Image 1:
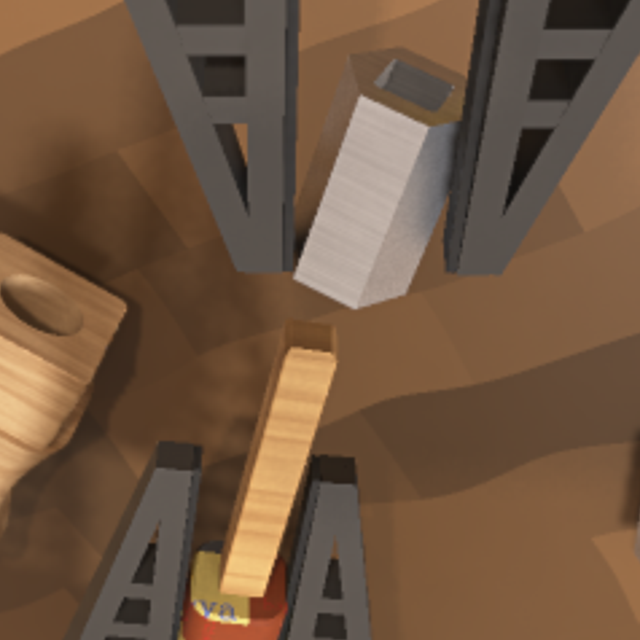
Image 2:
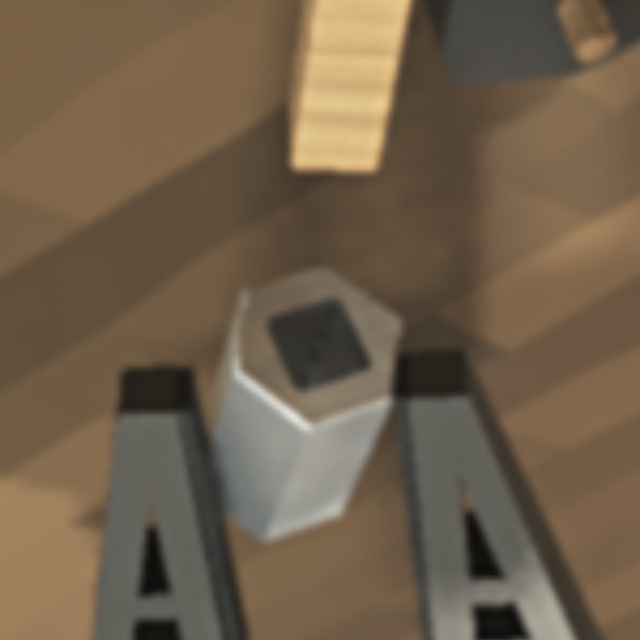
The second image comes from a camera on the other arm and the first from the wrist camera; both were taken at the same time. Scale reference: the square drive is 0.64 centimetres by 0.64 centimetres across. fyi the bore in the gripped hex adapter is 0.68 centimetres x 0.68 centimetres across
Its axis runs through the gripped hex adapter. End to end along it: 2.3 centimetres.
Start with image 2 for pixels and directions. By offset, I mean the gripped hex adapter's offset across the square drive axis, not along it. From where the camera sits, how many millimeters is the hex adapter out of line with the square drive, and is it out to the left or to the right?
1.6 mm, to the right
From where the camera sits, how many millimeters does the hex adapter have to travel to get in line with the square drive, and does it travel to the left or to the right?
1.6 mm, to the left
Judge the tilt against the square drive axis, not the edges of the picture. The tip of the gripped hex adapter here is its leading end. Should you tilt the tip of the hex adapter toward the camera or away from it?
away
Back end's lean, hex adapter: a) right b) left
b
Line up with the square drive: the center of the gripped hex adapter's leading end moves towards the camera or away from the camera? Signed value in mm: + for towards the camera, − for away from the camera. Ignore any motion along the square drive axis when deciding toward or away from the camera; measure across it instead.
-7.0
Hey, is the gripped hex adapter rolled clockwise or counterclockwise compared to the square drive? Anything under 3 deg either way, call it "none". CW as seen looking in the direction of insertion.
Clockwise
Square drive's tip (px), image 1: [312, 336]
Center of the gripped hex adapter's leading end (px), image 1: [344, 266]
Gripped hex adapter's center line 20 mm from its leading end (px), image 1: [403, 113]
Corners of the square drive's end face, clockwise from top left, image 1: [290, 317], [333, 323], [334, 354], [290, 348]
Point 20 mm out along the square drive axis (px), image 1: [350, 208]
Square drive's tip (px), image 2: [332, 139]
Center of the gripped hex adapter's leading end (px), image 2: [318, 343]
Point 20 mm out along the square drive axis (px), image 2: [309, 277]
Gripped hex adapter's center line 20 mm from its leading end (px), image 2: [279, 446]
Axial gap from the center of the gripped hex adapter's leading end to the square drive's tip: 17.8 mm
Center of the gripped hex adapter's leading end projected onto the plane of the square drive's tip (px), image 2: [340, 222]
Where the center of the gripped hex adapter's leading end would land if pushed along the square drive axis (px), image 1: [310, 379]
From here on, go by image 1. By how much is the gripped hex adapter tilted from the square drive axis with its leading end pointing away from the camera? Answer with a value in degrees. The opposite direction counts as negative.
-4.1
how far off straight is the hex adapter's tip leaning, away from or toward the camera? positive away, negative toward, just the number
-4.1°
